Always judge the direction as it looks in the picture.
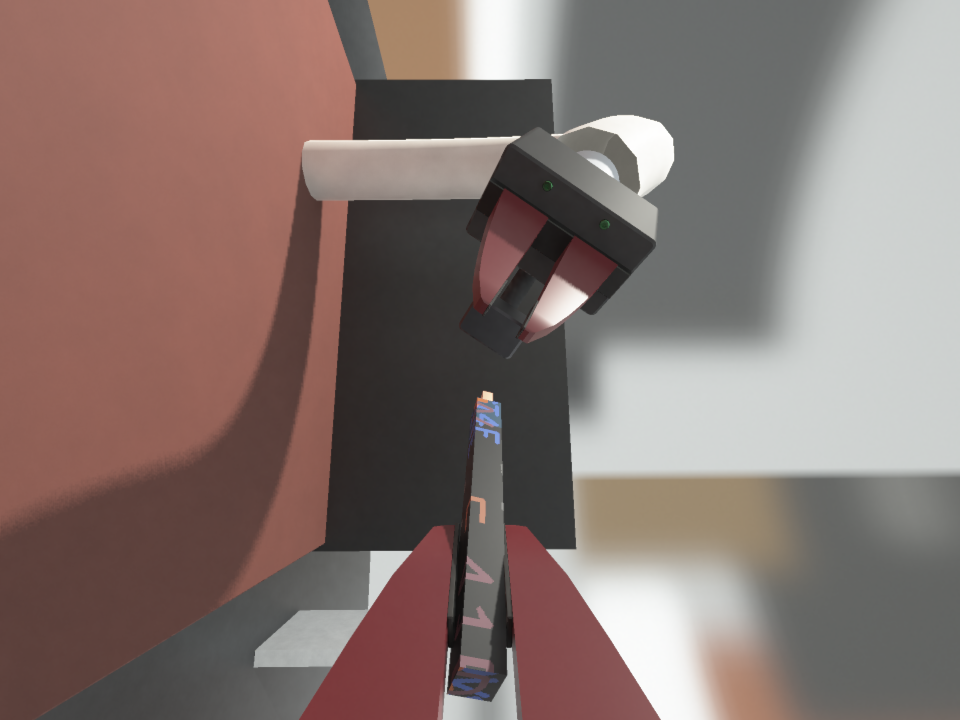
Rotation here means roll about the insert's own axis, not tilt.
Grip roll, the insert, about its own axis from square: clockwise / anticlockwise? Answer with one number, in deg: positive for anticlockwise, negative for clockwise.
-15
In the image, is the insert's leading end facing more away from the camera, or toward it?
away
